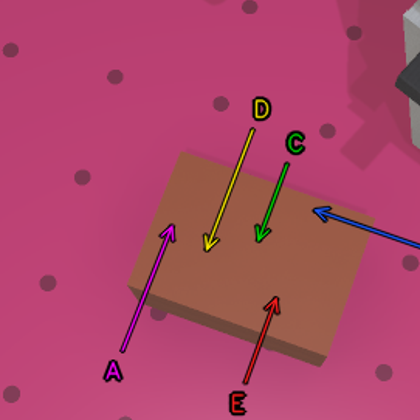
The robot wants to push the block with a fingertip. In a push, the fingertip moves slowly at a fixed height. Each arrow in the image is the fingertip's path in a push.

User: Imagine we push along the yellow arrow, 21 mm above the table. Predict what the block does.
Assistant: It slides, and turns counterclockwise by about 30° (seen from above).
